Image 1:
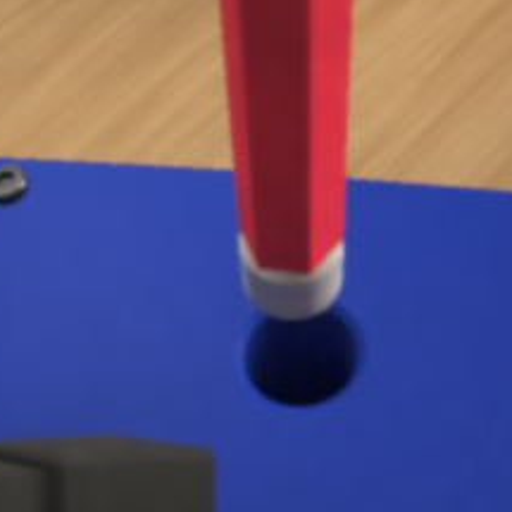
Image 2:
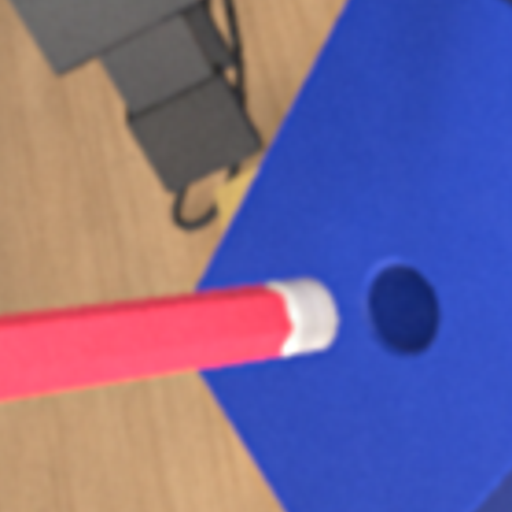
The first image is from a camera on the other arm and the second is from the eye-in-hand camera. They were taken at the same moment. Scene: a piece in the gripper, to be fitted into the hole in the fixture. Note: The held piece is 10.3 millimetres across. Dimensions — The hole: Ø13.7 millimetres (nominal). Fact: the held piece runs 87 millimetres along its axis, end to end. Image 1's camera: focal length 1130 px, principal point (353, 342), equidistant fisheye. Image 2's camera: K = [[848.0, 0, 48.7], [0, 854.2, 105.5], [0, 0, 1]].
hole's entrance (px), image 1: (300, 351)
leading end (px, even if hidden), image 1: (292, 281)
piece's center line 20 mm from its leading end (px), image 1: (288, 163)
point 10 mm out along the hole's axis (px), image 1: (293, 307)
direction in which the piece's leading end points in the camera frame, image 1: [-0.03, 0.48, 0.88]
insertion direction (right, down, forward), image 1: [0.03, 0.49, 0.87]
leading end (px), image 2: (316, 312)
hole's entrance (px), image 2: (398, 307)
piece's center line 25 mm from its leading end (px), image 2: (178, 331)
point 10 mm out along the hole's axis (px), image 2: (353, 311)
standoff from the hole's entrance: 16.9 mm
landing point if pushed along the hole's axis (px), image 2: (393, 306)
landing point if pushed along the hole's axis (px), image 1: (303, 358)
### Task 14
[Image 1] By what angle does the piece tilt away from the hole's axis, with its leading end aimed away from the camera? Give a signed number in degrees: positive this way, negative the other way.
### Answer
1
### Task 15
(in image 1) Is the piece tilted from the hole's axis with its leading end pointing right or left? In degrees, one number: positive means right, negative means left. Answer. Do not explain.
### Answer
-3
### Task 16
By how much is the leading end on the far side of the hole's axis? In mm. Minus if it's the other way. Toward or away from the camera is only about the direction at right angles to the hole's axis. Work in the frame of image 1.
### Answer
-0.9
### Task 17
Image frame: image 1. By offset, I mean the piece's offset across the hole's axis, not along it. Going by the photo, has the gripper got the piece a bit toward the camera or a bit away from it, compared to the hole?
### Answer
A bit toward the camera, 0.9 mm.
